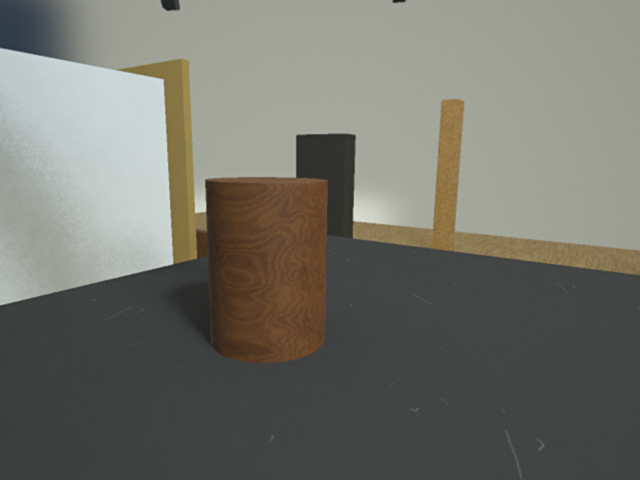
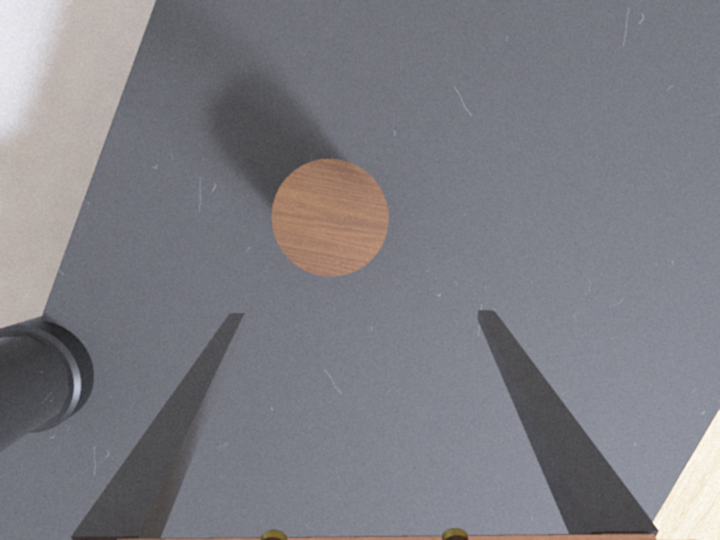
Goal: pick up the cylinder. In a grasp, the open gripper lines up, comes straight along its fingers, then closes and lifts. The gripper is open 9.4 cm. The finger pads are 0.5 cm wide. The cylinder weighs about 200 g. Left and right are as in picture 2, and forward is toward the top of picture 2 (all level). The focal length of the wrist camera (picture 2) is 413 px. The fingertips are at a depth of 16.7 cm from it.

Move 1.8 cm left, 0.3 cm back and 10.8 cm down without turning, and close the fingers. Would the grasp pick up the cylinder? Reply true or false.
false

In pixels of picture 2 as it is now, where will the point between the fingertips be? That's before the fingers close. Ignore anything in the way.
[333, 282]

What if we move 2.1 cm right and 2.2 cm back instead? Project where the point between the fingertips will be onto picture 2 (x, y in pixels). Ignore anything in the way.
[413, 368]

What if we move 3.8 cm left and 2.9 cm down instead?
[281, 300]

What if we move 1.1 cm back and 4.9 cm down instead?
[361, 313]

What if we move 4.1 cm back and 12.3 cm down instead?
[361, 331]
